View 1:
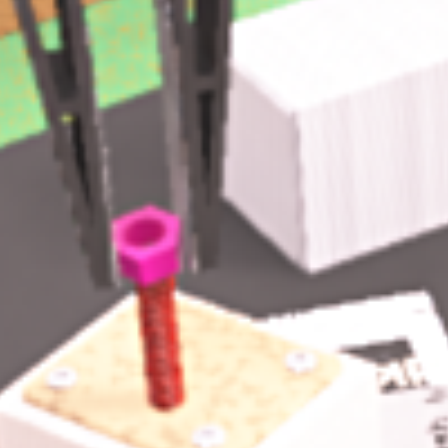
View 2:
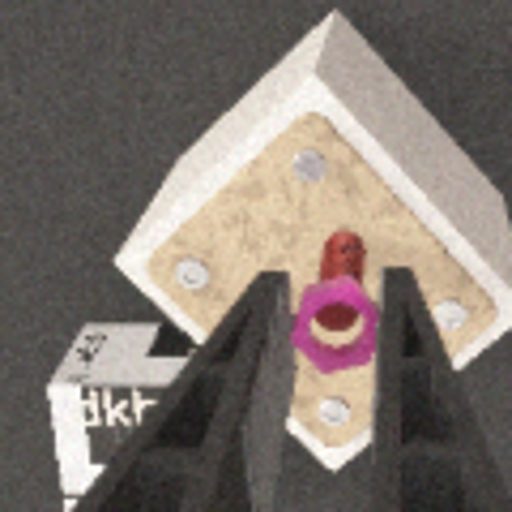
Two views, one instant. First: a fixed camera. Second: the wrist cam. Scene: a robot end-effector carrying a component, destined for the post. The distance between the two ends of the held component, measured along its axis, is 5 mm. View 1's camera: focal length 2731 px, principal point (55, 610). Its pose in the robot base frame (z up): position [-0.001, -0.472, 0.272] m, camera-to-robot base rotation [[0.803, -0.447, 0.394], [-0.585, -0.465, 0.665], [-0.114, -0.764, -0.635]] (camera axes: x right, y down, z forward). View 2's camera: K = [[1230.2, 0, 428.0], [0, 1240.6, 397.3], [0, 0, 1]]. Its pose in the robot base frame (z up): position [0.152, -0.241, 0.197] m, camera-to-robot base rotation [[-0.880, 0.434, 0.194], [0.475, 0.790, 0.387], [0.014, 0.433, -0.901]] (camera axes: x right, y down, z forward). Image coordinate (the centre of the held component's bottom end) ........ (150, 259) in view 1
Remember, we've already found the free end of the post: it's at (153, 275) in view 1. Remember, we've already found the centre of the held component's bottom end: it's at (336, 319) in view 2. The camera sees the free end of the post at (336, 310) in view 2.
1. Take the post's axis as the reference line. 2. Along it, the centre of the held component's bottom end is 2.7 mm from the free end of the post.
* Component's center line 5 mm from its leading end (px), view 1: (144, 233)
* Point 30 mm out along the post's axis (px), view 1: (133, 90)
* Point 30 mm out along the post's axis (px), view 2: (319, 423)
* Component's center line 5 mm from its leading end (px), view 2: (337, 329)
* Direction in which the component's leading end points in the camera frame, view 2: [-0.10, -0.30, 0.95]
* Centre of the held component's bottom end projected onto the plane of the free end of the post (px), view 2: (337, 310)
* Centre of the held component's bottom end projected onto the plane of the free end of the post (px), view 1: (151, 275)

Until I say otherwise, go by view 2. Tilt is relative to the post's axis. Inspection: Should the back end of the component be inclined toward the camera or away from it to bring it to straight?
The back end should be inclined 9° away from the camera.

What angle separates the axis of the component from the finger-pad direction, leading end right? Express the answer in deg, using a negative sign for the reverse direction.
-5

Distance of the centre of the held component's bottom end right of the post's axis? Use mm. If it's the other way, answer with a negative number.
+0.2
